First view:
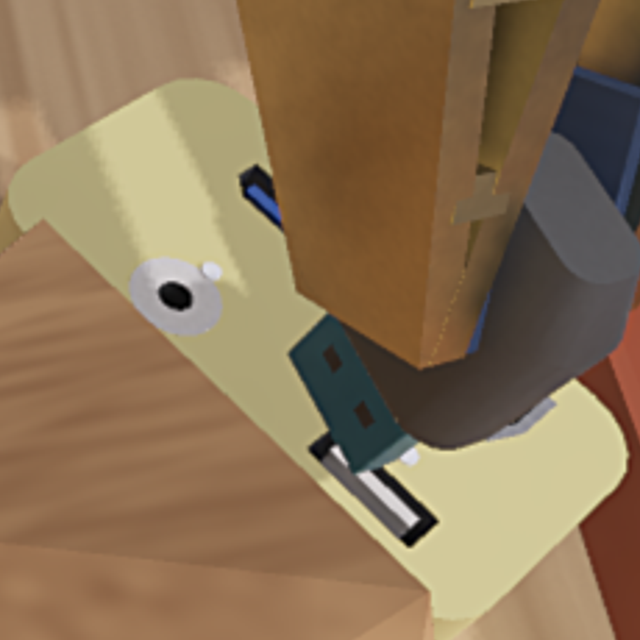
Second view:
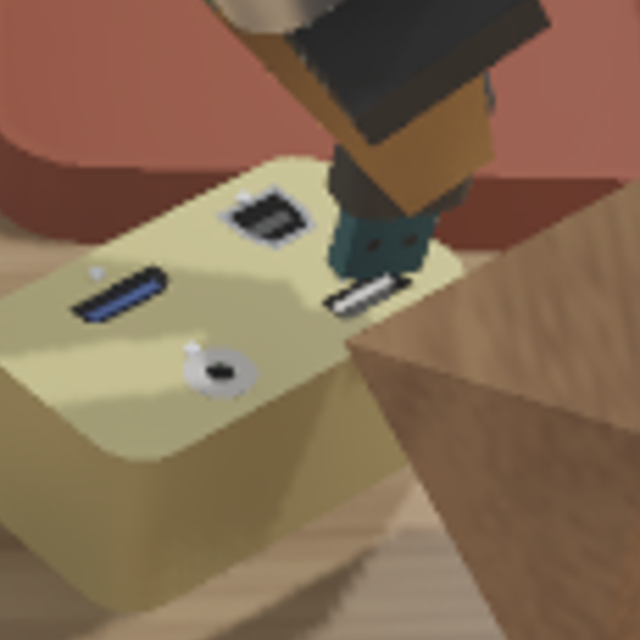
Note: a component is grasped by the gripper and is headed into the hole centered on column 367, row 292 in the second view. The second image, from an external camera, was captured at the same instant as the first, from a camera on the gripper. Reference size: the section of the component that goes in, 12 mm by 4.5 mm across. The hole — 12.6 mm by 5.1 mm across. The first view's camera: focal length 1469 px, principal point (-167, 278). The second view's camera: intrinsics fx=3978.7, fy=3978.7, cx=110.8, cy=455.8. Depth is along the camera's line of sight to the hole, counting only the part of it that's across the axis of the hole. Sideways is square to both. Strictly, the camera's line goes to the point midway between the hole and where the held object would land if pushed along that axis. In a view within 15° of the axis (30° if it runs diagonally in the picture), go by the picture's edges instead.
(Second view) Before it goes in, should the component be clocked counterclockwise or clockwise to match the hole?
counterclockwise
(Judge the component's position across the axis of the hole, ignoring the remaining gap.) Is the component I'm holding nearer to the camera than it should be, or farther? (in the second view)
It's nearer than it should be.
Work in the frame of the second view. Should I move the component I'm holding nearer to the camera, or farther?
I should move it farther.
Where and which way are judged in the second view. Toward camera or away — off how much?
8 mm toward the camera.
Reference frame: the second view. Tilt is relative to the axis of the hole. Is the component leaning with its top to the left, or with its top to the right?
Top to the right
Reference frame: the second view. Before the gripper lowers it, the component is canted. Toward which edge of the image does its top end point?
Right
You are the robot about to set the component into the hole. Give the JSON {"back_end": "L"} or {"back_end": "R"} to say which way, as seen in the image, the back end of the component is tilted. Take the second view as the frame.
{"back_end": "R"}
